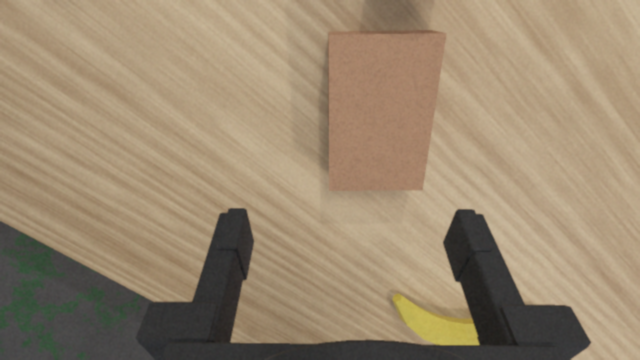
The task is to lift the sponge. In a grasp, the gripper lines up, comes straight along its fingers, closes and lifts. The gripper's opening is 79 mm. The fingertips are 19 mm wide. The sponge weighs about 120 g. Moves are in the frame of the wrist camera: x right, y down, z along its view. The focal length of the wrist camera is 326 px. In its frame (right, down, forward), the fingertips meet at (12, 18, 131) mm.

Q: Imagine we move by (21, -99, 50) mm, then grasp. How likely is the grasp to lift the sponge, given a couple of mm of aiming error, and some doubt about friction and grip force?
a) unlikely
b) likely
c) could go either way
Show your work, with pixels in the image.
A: Open fingertips: (307, 35) and (450, 35)
Their height above the table: 15 mm
Way in: clear.
The fingers overlap it by 14 mm from their tips.
Width at the pads: 61 mm
Once gripped, the pads press on it head-on.
Weight: about 120 g
Center of mass: (377, 114)
The pads can hold that.
Answer: b
